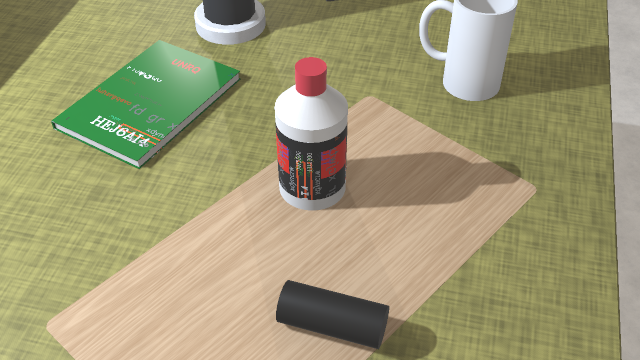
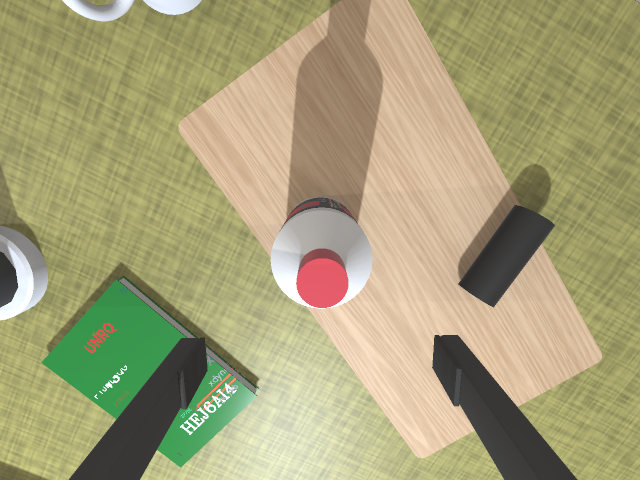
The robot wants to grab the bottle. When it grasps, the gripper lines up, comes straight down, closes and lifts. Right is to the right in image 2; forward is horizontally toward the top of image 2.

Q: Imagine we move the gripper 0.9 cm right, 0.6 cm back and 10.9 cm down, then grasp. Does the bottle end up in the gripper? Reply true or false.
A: true

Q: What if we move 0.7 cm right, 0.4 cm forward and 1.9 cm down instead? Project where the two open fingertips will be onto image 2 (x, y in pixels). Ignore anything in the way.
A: (244, 312) and (436, 310)

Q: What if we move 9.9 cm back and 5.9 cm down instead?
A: (256, 466) and (381, 465)

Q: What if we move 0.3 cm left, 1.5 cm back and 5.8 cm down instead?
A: (241, 315) and (382, 313)

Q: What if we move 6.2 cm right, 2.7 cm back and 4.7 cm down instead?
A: (388, 351) and (536, 349)

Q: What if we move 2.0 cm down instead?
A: (225, 321) and (413, 319)

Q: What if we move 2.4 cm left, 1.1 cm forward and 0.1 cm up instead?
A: (115, 319) and (351, 316)

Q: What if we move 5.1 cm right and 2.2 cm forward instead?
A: (389, 278) and (625, 275)

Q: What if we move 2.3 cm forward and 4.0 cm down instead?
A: (236, 243) and (404, 242)
